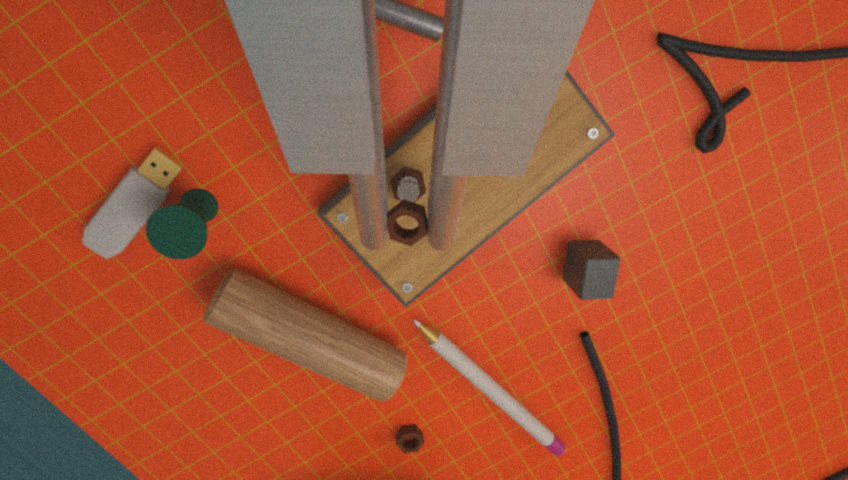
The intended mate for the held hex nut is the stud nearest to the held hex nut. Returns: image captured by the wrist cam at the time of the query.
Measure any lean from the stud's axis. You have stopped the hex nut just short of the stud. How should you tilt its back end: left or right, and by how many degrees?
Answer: Right, 6°
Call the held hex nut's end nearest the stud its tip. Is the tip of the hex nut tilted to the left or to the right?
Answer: The tip is tilted to the right.
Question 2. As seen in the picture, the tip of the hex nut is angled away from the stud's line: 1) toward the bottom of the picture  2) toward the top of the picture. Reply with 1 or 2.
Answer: 2
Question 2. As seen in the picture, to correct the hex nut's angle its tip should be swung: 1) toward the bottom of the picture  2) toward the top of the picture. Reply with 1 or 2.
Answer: 1
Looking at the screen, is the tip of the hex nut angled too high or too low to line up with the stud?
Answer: Too high
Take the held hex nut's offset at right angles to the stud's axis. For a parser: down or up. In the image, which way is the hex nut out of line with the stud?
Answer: down
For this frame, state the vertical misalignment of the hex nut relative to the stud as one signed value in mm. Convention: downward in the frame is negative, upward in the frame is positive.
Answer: -6.8 mm
